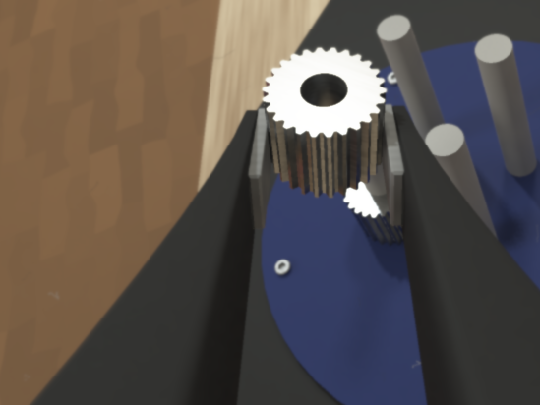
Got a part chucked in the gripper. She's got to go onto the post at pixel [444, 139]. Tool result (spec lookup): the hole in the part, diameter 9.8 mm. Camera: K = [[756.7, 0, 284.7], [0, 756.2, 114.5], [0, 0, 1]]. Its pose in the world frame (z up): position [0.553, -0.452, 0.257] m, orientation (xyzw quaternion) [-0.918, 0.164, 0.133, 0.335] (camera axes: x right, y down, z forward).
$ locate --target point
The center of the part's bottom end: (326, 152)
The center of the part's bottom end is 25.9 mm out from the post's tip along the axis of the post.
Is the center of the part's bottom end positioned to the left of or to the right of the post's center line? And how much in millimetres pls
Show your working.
Leading end at (326, 152), post at (444, 139)
Gap along the axis ≈ 25.9 mm
Pushed straight on, it lands at (359, 208)
Its miss has a component of 106.0 px to the left
Scale that way ≈ 4.07 px/mm
Offset = 106.0 / 4.07 = 26.0 mm
Answer: 26.0 mm left
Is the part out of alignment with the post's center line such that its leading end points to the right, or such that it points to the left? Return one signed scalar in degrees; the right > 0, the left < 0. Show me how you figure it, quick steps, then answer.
Leading end at (326, 152)
10 mm back along its center line: (325, 121)
If it were straight, that would be at (311, 126)
The difference has a component of 14.4 px to the right
At about 4.75 px/mm, that's 14.4 / 4.75 = 3.0 mm
Its back end leans asin(3.0 / 10) = 17° that way, so its leading end points to the left
Answer: -17
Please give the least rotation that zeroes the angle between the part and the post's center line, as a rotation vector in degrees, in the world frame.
[1, -18, 0]
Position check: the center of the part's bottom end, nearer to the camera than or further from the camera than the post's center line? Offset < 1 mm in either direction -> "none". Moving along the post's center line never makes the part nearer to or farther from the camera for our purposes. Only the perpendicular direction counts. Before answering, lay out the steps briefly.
Leading end at (326, 152), post at (444, 139)
Gap along the axis ≈ 25.9 mm
Pushed straight on, it lands at (359, 208)
Its miss has a component of 27.7 px nearer to the camera
Scale that way ≈ 3.38 px/mm
Offset = 27.7 / 3.38 = 8.2 mm
Answer: nearer
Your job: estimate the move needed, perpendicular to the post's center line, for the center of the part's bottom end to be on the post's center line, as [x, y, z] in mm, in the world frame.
[25.6, 9.3, 0.0]
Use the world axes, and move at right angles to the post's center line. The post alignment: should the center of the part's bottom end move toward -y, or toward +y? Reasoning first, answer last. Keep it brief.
Move to the right ≈ 26.0 mm, along [1.00, 0.04, 0.00]
Move further from the camera ≈ 8.2 mm, along [-0.04, 1.00, 0.00]
y: 26.0 × 0.04 + 8.2 × 1.0 = 9.2 mm
Answer: +y
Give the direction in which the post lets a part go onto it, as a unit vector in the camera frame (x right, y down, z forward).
[0.35, 0.57, 0.74]
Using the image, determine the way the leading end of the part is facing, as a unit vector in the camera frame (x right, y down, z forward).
[0.06, 0.67, 0.74]
